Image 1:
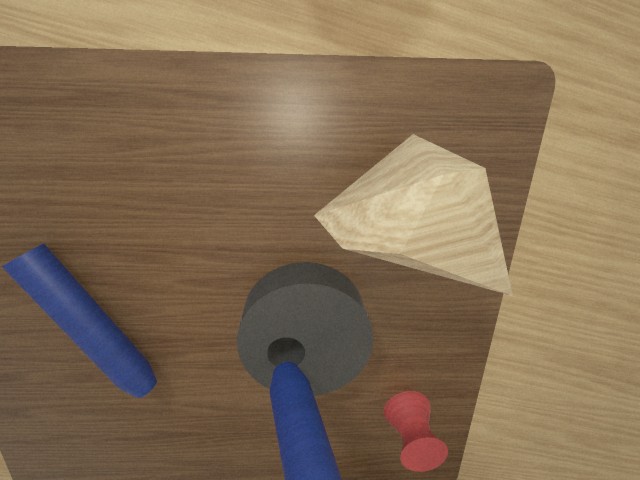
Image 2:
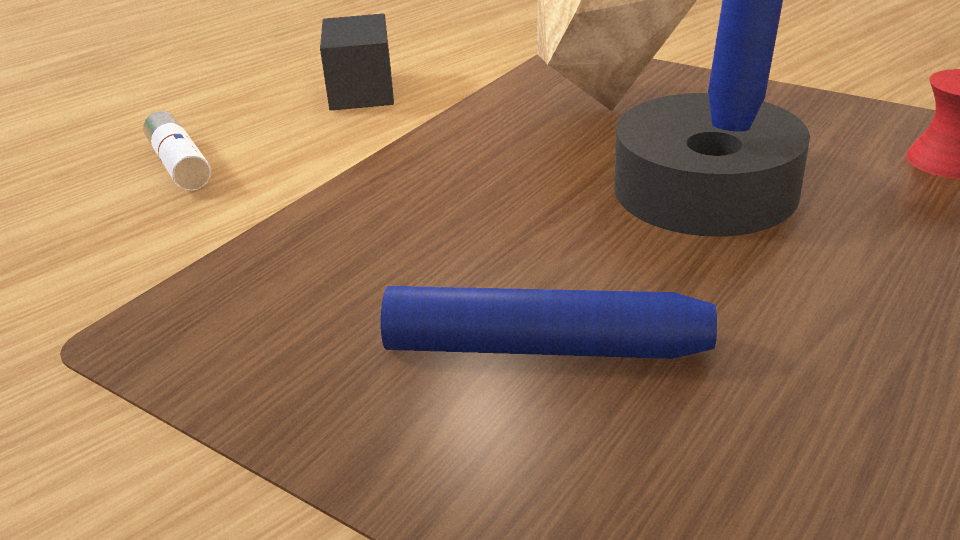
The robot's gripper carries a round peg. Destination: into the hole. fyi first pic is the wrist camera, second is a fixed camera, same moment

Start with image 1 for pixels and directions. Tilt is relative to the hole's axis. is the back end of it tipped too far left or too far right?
right

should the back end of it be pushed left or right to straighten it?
left

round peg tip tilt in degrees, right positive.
-11

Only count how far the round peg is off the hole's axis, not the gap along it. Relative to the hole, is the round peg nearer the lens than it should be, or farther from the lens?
Farther

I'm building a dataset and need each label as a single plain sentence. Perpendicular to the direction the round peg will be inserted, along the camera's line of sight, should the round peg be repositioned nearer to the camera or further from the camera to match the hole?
It should be repositioned nearer to the camera.

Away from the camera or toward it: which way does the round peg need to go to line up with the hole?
toward
